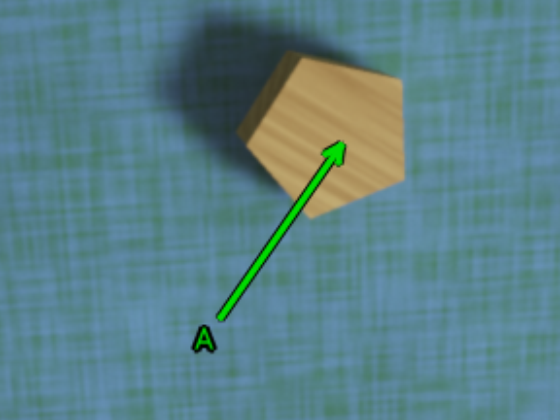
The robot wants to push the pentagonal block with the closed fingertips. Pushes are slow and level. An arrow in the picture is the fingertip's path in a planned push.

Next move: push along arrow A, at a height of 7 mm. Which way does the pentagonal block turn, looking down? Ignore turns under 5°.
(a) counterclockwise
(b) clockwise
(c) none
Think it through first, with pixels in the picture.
The push goes from (220, 317) to (340, 145).
In the picture, it goes mostly up.
The center of mass is at (324, 130).
The push's line passes right of the center of mass.
Pushing up, right of the center of mass, turns it counterclockwise.
Answer: a
